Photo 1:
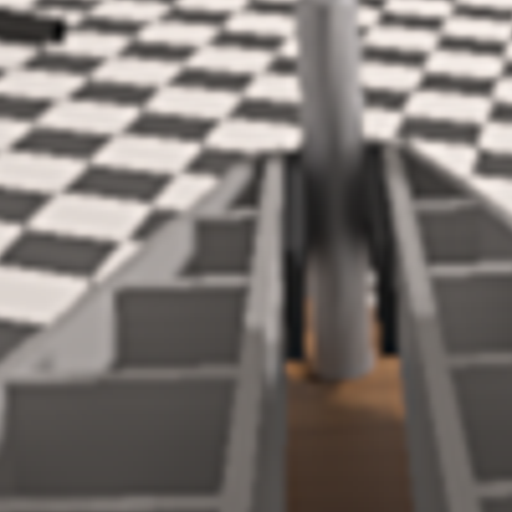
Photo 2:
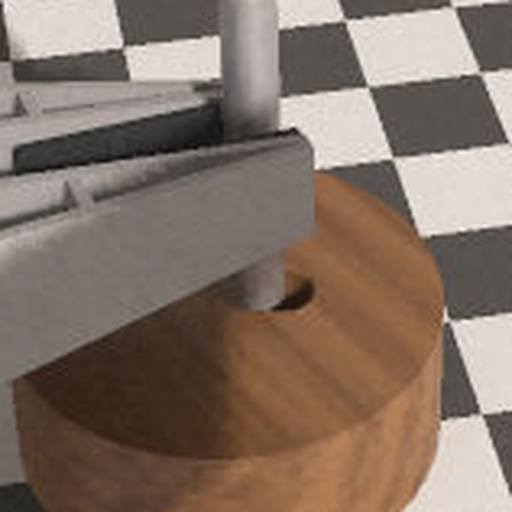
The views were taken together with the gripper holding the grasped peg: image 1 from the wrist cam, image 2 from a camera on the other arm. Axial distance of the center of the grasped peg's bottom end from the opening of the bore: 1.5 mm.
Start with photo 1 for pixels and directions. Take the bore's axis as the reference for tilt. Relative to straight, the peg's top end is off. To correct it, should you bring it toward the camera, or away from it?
toward
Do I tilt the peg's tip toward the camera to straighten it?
No.
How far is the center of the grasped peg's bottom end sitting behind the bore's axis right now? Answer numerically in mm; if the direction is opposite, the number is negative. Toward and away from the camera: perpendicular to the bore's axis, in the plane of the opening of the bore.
-3.9
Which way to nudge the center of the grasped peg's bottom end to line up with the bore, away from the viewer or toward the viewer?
away
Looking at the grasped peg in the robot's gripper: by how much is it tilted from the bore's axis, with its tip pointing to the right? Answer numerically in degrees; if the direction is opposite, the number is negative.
6
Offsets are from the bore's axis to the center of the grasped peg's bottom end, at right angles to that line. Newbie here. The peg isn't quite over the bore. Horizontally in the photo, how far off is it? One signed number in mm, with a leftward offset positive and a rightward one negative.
-2.3 mm
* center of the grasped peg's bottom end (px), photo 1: (343, 373)
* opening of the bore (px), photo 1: (322, 368)
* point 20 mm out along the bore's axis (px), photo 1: (334, 200)
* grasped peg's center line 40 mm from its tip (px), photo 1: (326, 11)
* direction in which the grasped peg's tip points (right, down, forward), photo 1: [0.05, 0.97, 0.25]
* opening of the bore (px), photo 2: (282, 288)
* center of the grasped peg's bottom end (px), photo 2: (257, 299)
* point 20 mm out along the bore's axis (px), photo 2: (279, 156)
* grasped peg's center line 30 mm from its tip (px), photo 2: (250, 77)
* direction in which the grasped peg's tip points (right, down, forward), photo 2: [0.02, 0.88, 0.48]
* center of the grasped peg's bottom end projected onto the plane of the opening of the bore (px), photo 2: (257, 308)
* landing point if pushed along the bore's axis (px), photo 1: (342, 385)
